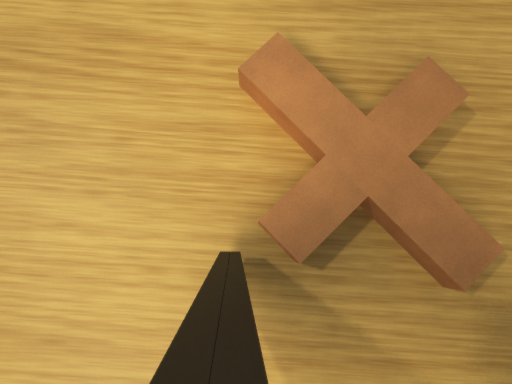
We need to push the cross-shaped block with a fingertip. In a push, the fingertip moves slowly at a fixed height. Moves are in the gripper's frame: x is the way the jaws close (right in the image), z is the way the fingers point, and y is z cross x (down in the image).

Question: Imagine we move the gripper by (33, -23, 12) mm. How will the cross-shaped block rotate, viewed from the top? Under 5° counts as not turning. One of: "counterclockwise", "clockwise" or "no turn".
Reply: no turn

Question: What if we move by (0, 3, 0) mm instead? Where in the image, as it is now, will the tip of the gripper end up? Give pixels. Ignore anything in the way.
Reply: (230, 272)
